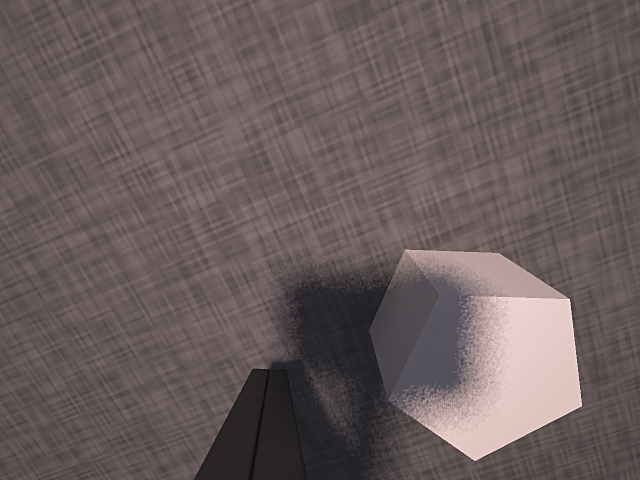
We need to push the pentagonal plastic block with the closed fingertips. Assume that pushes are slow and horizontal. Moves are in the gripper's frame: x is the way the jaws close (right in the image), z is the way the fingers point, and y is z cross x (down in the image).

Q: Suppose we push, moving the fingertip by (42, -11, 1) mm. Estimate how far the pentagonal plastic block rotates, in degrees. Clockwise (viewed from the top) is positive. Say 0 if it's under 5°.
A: 0

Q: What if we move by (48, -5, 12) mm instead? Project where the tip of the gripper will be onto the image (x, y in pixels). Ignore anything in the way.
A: (456, 343)

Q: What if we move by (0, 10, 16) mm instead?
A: (278, 376)
